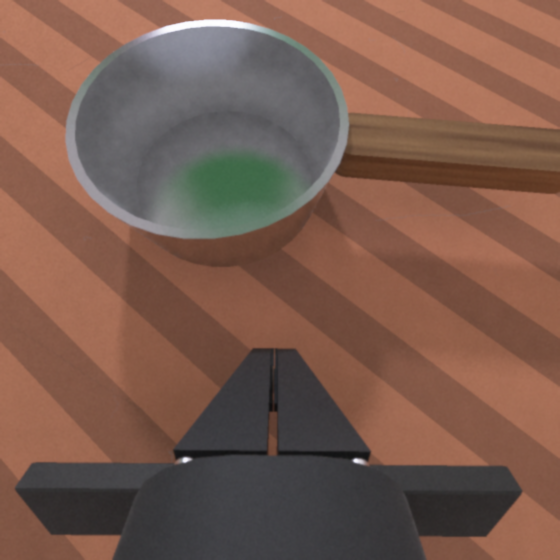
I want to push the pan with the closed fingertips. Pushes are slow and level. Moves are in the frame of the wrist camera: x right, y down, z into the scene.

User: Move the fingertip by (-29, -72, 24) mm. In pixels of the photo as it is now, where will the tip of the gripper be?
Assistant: (213, 182)

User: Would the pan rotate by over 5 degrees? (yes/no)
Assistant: yes
